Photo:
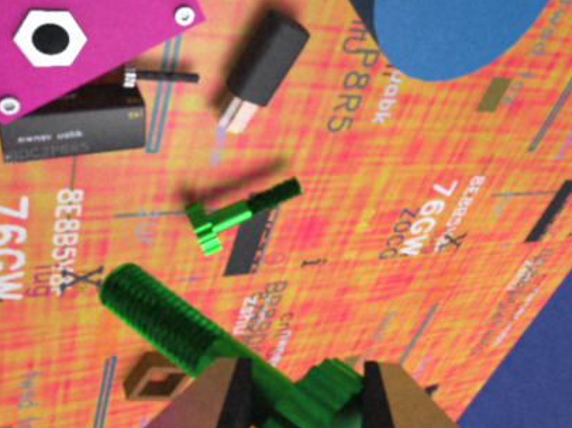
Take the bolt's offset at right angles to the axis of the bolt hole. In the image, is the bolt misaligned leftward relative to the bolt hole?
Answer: Yes

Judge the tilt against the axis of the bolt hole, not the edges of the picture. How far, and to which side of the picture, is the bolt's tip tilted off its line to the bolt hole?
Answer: 26° to the left

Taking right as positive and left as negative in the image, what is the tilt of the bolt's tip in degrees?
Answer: -26°

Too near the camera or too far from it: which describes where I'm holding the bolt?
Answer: Too far from it.
